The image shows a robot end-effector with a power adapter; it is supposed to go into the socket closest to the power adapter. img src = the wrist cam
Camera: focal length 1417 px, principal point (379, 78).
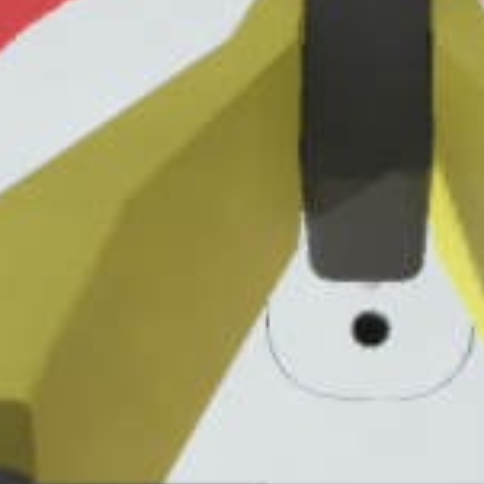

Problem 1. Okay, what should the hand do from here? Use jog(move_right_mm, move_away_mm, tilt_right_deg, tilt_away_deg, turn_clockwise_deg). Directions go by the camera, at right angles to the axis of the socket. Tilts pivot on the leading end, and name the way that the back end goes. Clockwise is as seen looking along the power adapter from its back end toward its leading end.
jog(0.3, 6.9, -1, -2, 1)
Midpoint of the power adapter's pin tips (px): (367, 211)
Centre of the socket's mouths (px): (371, 272)
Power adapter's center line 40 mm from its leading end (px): (367, 62)
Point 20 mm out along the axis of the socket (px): (370, 226)
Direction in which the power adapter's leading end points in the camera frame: [-0.01, 0.50, 0.87]
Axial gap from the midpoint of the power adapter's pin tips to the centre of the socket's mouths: 42.2 mm
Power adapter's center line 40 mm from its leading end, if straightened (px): (361, 71)
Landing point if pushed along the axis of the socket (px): (371, 313)
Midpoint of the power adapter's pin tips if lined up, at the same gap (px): (367, 165)
